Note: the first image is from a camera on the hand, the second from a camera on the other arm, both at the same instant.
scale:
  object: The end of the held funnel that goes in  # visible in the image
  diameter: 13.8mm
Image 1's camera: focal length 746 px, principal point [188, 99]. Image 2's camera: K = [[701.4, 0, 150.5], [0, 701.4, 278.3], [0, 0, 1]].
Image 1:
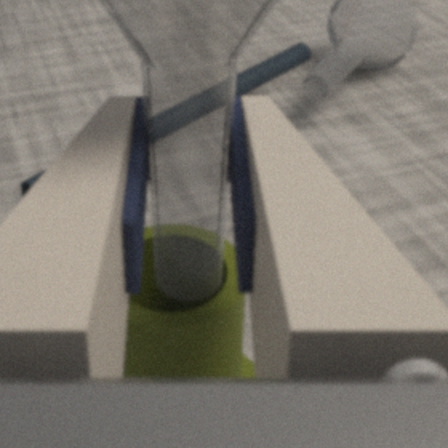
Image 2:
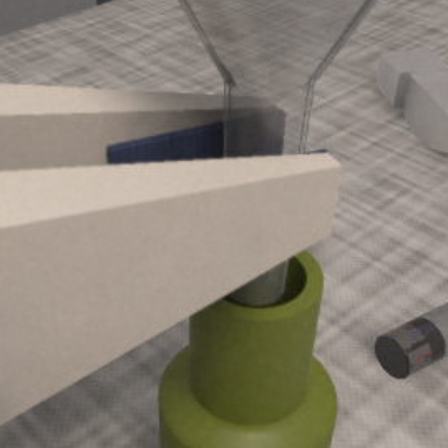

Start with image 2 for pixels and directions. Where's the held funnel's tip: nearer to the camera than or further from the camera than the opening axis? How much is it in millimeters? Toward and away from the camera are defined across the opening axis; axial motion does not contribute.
3 mm nearer
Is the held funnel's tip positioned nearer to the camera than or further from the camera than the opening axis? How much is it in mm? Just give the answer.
3 mm nearer
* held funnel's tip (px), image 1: [188, 277]
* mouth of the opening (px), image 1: [171, 271]
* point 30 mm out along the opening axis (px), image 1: [168, 120]
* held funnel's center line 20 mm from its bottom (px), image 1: [188, 180]
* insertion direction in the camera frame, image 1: [0.00, 0.87, 0.48]
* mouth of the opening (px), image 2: [255, 274]
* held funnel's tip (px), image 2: [254, 285]
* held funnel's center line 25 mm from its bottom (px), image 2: [262, 171]
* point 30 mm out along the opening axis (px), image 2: [266, 135]
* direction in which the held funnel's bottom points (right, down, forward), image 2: [0.04, 0.76, 0.65]
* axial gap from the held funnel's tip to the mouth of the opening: 0 mm
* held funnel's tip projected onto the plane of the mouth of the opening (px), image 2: [254, 286]
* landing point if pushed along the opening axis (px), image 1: [188, 278]
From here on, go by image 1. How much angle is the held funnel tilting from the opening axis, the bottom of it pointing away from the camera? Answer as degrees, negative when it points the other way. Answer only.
0.2
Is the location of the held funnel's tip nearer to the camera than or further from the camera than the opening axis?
nearer
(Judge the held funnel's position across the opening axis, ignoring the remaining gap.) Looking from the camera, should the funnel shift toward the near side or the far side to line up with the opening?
Far side
